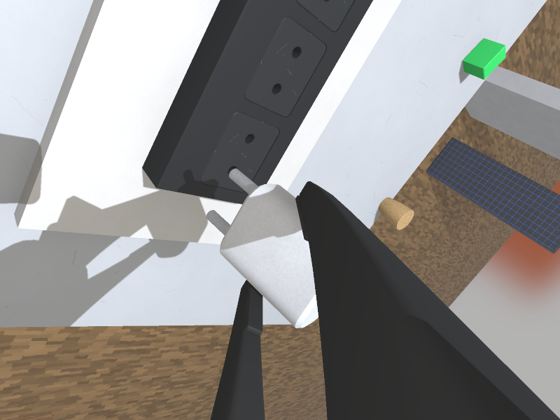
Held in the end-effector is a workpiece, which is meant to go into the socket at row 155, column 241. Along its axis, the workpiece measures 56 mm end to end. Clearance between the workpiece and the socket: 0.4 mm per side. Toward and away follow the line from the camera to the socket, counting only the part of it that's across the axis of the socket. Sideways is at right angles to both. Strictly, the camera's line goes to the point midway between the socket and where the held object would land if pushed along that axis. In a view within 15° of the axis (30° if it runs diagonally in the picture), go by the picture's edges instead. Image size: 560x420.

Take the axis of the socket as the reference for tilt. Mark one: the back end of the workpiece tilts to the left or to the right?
right
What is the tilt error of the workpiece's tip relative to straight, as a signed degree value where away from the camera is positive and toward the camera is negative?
-13°
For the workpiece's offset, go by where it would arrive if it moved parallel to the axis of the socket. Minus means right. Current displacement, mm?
18 mm
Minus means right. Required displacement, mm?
-18 mm
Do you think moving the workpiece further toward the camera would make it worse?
Yes
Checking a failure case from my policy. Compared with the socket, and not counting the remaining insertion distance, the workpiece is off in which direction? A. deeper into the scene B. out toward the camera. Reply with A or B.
B
